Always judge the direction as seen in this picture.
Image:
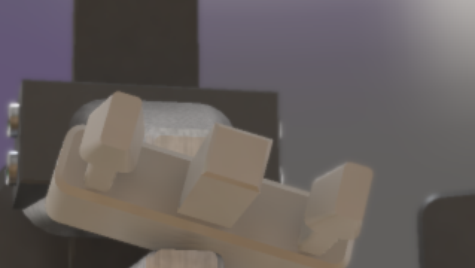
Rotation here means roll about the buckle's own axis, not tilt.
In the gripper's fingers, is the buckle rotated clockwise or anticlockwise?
Clockwise
